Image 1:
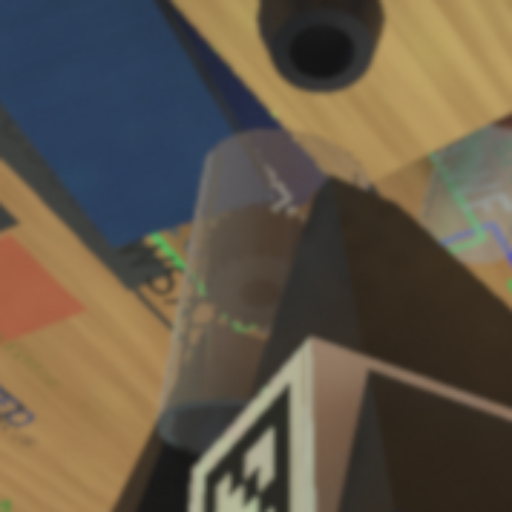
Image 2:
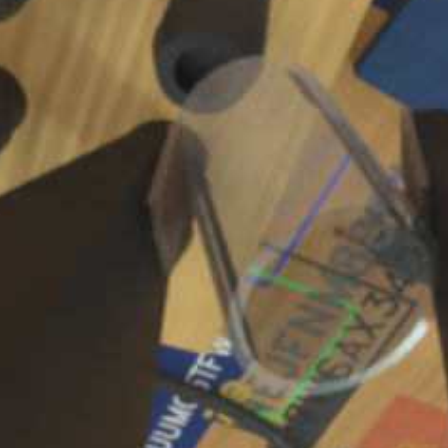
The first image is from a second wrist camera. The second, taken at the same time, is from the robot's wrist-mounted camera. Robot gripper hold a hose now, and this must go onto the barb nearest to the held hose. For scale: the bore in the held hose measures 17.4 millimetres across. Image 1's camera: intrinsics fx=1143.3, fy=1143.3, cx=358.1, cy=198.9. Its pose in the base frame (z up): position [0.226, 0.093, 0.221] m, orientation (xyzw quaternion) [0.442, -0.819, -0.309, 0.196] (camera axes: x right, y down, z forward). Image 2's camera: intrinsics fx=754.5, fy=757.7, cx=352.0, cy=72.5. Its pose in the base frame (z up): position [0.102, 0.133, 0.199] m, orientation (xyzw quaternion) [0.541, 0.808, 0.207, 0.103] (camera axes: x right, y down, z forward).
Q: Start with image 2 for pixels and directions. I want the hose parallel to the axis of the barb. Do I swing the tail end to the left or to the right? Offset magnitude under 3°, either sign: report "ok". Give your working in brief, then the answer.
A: Leading end at [256, 129]
30 mm back along its center line: [329, 280]
If it were straight, that would be at [237, 302]
The difference has a component of 87.1 px to the right
At about 11.05 px/mm, that's 87.1 / 11.05 = 7.9 mm
Its tail end leans asin(7.9 / 30) = 15° that way, so its leading end points to the left
Final answer: left

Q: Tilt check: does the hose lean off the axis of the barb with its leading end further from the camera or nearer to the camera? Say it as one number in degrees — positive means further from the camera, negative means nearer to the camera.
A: +6

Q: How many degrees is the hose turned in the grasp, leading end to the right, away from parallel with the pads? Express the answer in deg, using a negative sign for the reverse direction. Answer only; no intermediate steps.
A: -16

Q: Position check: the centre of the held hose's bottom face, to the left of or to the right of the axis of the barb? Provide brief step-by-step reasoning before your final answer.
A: Leading end at [256, 129], barb at [203, 73]
Gap along the axis ≈ 15.8 mm
Pushed straight on, it lands at [262, 72]
Its miss has a component of 58.0 px to the right
Scale that way ≈ 7.06 px/mm
Offset = 58.0 / 7.06 = 8.2 mm
Final answer: right
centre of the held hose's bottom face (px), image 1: [287, 176]
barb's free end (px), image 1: [322, 52]
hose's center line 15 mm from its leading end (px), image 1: [271, 284]
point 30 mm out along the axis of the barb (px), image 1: [329, 214]
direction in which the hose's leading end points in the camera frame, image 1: [0.08, -0.84, 0.54]
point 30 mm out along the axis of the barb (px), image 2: [169, 199]
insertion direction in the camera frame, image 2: [-0.06, -0.45, 0.89]
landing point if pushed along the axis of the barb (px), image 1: [286, 96]

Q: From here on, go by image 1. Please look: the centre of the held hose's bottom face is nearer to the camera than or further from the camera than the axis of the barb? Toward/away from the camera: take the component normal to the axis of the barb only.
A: further

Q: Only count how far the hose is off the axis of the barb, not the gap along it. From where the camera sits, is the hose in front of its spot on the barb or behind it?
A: behind
